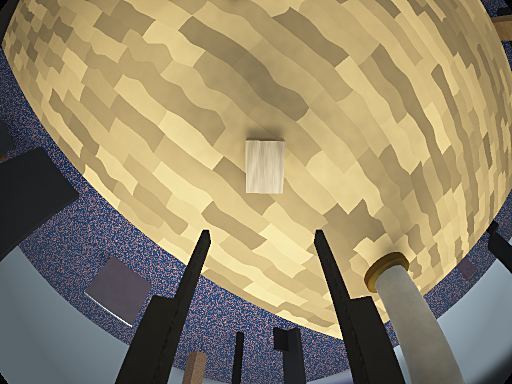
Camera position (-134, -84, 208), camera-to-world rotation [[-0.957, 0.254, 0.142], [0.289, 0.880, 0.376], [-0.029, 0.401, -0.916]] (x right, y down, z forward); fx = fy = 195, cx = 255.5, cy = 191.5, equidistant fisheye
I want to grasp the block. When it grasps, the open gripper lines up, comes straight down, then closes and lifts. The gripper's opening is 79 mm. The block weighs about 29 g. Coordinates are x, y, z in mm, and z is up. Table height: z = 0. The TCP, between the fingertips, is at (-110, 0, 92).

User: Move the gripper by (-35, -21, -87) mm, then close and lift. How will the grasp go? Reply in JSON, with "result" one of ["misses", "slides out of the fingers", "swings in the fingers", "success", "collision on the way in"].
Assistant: {"result": "collision on the way in"}

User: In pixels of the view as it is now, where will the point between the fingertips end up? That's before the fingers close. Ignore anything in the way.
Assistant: (287, 165)

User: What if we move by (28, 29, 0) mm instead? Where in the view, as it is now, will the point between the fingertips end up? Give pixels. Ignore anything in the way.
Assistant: (239, 270)

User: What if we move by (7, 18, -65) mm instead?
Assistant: (261, 215)

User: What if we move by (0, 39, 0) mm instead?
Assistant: (274, 271)

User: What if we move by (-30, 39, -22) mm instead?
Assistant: (305, 246)
